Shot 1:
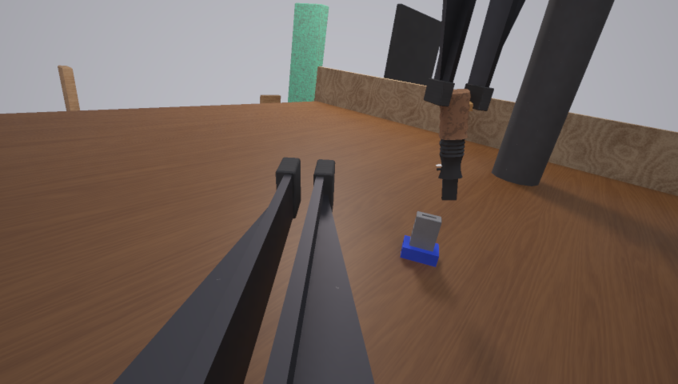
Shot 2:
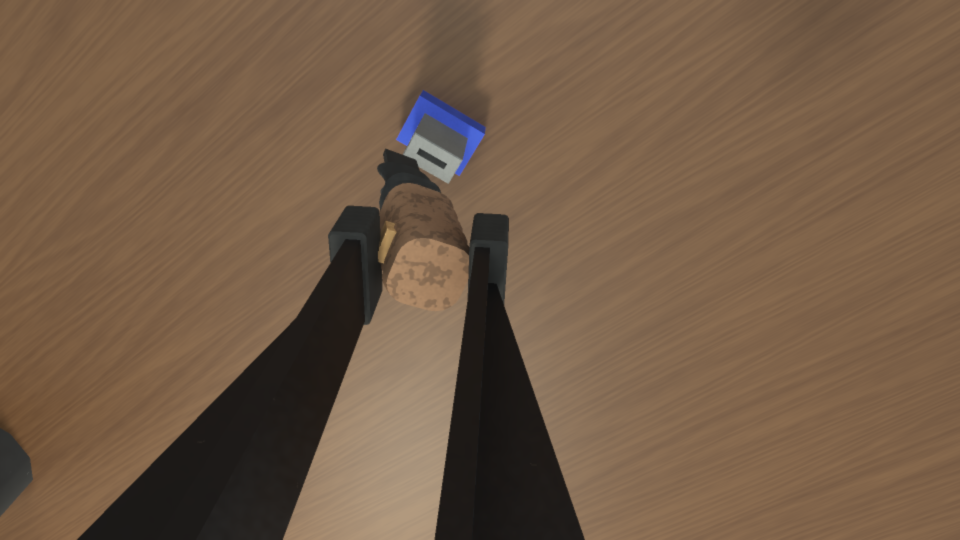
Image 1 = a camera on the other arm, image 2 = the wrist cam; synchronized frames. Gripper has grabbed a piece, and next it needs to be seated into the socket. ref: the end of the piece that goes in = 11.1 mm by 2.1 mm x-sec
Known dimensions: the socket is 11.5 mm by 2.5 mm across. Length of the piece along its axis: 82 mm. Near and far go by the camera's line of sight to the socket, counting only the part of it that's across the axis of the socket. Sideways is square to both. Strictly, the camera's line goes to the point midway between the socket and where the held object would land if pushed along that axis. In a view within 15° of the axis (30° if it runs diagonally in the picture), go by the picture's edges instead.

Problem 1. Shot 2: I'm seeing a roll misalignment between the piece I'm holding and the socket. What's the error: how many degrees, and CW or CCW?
6° CCW
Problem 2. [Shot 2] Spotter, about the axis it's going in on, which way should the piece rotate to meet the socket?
Clockwise
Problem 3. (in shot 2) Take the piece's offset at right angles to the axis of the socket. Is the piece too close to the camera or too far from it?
Too close
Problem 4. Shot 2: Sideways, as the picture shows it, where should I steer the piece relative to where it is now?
Further right
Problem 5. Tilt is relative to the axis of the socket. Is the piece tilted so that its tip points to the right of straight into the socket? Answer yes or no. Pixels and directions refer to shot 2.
no
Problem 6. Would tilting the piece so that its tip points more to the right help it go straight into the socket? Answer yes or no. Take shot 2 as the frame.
yes
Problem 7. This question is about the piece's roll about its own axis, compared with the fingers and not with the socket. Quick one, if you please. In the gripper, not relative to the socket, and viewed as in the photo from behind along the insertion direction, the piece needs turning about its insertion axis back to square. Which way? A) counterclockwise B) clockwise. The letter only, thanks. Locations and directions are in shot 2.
A
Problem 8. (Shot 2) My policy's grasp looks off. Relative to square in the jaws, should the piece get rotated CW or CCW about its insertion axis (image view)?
CCW
